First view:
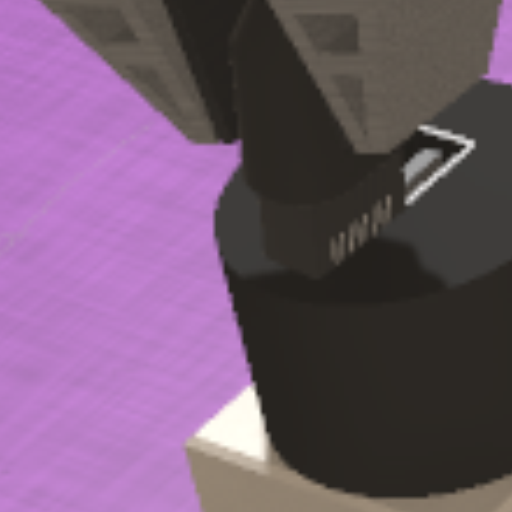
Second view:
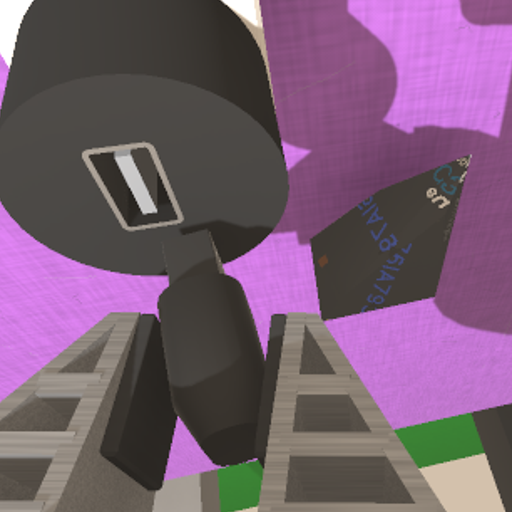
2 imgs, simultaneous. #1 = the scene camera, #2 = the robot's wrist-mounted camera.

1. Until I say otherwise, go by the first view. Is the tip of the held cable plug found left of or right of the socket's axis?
left
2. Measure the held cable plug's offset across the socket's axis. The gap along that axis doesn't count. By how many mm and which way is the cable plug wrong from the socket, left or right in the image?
8.2 mm left
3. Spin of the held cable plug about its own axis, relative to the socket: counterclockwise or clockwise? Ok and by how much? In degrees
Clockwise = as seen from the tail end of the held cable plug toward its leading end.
counterclockwise, 1°
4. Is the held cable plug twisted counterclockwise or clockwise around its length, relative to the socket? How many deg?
counterclockwise, 1°
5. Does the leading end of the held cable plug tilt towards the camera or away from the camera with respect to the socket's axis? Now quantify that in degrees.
away, 3°
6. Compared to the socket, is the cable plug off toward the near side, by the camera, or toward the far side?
Toward the near side, 14.2 mm.
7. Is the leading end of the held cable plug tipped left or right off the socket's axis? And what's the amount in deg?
left, 7°
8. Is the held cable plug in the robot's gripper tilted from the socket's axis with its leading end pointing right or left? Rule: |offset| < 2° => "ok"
left
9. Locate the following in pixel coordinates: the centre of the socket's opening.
(397, 174)
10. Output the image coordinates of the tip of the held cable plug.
(336, 233)
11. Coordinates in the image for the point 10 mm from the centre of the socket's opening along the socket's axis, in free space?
(380, 105)
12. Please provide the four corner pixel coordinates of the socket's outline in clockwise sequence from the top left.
(324, 204), (414, 128), (468, 145), (379, 222)
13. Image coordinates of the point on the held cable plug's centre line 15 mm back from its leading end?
(327, 127)
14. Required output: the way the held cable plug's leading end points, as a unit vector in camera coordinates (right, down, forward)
[-0.03, 0.86, 0.51]
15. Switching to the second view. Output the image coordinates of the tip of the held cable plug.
(197, 263)
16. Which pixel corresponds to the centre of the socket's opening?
(137, 190)
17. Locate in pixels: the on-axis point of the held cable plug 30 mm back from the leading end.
(230, 410)
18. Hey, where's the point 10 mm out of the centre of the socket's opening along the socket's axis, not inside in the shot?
(136, 239)
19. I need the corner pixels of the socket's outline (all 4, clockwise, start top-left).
(87, 154), (147, 146), (179, 219), (128, 227)
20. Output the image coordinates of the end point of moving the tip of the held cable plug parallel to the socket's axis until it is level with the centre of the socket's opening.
(196, 245)
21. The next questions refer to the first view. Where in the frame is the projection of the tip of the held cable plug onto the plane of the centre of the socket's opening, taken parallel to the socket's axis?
(343, 262)
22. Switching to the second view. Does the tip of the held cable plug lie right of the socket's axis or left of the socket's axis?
right
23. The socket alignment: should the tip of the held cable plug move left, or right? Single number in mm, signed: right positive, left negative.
-9.1
